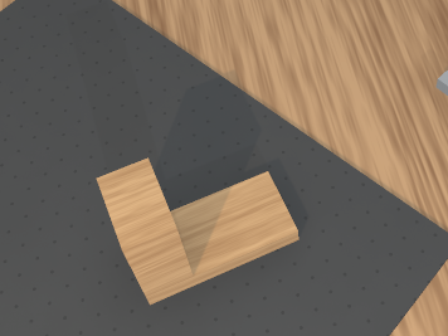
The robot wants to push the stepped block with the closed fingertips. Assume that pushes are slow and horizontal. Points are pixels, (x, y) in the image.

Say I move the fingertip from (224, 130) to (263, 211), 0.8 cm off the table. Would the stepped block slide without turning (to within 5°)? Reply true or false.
false

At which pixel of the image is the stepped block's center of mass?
(173, 232)

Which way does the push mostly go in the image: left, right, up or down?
down
